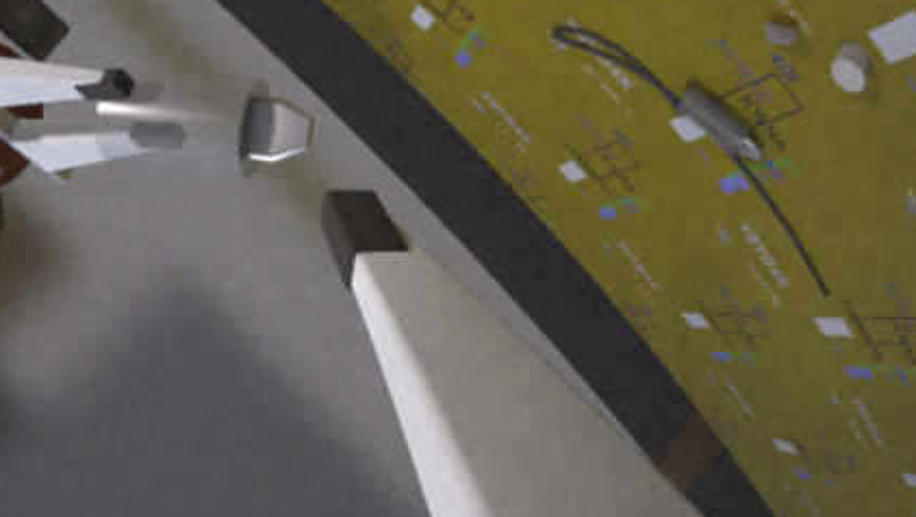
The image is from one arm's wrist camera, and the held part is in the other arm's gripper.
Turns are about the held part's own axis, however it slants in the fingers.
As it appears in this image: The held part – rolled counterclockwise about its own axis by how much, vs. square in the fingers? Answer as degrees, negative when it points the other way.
19.9
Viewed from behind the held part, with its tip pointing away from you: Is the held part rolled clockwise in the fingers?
yes
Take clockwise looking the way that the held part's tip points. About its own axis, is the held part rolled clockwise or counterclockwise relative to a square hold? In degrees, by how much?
19.9° clockwise
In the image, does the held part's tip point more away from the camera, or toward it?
toward
